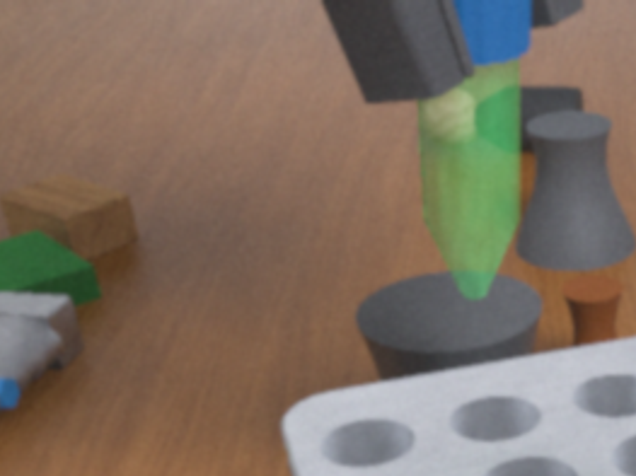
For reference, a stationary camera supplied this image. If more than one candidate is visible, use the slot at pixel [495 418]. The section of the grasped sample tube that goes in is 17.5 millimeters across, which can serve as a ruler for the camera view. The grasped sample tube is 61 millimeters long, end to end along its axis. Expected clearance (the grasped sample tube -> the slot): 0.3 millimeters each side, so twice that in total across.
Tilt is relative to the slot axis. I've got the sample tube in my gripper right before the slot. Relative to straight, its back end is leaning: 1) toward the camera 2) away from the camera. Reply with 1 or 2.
1
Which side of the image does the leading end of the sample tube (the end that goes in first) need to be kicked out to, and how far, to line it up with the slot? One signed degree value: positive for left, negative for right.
-4°
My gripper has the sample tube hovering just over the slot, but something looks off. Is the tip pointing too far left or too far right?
Too far left.
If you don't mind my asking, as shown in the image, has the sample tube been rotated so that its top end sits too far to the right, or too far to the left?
Its top end sits 4° too far to the right.
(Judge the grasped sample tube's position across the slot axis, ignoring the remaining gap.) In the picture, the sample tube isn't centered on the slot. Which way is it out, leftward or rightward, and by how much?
Leftward, 2 mm
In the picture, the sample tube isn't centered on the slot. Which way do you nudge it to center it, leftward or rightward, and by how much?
Rightward, 2 mm
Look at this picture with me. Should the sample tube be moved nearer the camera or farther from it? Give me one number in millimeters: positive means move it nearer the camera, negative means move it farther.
+9 mm
